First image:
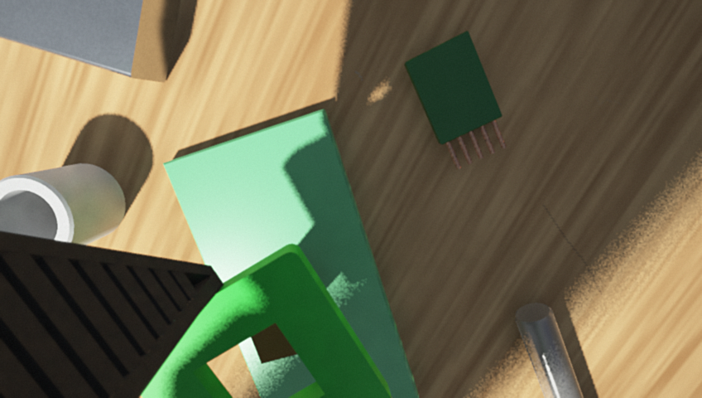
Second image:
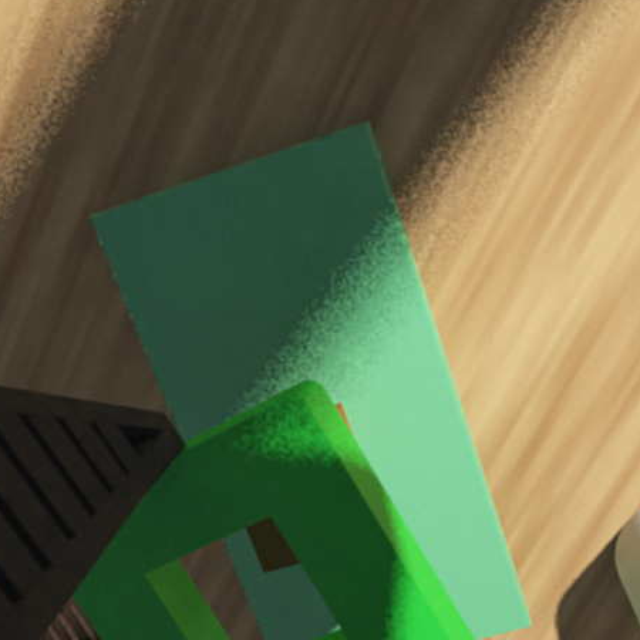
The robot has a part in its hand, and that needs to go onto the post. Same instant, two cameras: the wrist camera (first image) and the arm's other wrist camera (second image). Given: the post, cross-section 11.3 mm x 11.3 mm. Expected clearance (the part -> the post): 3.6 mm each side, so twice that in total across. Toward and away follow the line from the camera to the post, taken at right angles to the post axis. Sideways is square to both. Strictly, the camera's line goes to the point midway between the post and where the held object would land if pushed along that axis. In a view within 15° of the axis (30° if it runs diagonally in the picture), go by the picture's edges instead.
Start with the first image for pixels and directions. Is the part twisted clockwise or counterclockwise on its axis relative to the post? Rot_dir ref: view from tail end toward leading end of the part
counterclockwise
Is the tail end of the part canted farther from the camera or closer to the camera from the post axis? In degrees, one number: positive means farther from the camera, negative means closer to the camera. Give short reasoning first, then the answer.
If it were straight, the part would be seen about 37° from end-on
It's seen about 33° from end-on
Its tail end leans 37 - 33 = 4° closer to the camera, so its leading end points farther from the camera
So: -4
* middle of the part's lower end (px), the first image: [263, 365]
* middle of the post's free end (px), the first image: [275, 337]
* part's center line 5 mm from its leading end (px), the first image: [260, 380]
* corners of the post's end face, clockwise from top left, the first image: [244, 323], [289, 310], [305, 352], [261, 364]
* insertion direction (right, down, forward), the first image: [0.04, -0.21, 0.98]
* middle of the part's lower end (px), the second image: [266, 581]
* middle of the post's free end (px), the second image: [287, 528]
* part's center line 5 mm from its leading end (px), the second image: [250, 608]
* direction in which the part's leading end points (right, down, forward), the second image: [0.19, -0.23, 0.95]
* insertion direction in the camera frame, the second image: [0.04, -0.21, 0.98]
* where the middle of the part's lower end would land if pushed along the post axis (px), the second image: [286, 530]
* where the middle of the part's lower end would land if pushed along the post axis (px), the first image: [275, 336]
